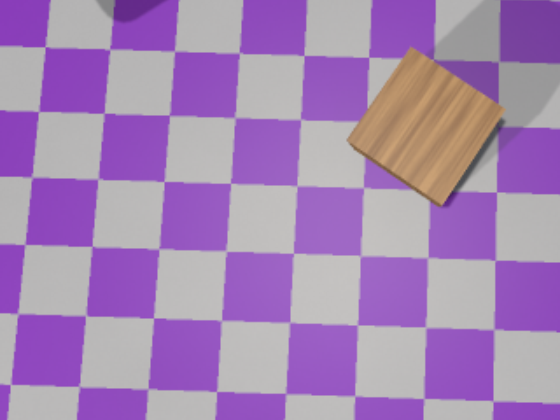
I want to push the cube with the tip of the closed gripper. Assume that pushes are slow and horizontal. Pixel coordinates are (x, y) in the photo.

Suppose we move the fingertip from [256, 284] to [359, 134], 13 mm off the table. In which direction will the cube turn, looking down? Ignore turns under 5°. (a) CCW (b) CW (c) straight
b

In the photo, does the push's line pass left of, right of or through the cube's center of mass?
Left of it

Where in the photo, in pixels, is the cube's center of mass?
[425, 131]
